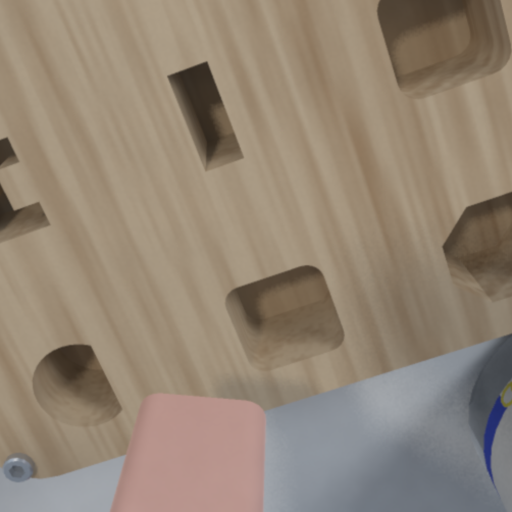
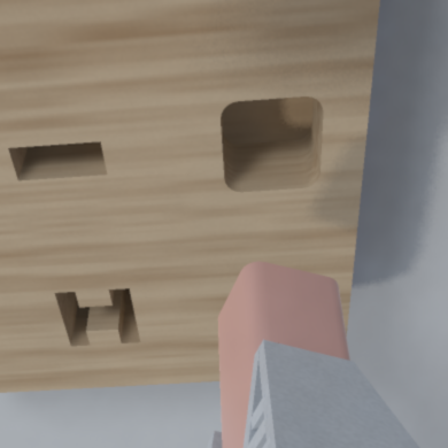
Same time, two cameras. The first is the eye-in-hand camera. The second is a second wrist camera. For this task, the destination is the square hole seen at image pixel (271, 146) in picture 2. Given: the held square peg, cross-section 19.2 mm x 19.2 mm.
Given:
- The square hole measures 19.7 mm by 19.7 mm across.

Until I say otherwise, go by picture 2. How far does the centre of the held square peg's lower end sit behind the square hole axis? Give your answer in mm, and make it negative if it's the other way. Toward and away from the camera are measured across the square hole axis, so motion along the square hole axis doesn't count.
16.1
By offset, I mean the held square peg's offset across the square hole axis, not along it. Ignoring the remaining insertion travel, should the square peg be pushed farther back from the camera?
No.
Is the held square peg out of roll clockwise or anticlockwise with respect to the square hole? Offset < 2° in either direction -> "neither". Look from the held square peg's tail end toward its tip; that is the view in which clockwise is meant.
clockwise
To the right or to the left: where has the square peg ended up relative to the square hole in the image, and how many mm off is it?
To the left, 2.2 mm
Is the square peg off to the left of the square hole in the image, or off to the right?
It's off to the left.
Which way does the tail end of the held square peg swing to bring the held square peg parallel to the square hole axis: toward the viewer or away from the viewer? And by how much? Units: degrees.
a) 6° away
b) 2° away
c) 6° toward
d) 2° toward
c
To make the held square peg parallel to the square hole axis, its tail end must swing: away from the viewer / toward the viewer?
toward
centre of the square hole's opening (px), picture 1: (285, 319)
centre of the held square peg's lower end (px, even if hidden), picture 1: (202, 443)
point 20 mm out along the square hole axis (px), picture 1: (297, 386)
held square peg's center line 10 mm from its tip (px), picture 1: (194, 498)
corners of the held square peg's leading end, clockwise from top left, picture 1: (144, 392), (262, 402), (256, 493), (145, 482)
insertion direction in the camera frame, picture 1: [-0.01, -0.30, 0.96]
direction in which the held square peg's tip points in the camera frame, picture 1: [0.08, -0.33, 0.94]
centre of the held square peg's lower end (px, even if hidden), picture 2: (276, 301)
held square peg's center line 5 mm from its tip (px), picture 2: (278, 321)
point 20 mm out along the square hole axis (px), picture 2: (278, 206)
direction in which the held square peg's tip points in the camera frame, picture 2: [-0.02, -0.83, 0.55]
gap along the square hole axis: 27.3 mm
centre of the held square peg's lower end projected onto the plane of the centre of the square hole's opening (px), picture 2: (268, 216)
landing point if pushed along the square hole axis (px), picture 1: (205, 341)
